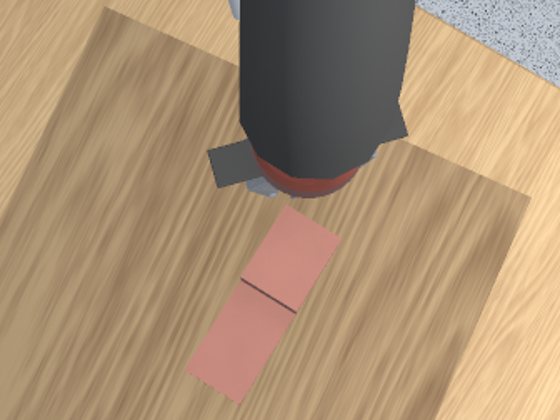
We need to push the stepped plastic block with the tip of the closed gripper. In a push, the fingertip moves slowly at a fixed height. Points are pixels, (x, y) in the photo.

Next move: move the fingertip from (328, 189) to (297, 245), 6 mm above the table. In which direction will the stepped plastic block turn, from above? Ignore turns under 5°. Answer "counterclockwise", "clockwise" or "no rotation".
no rotation
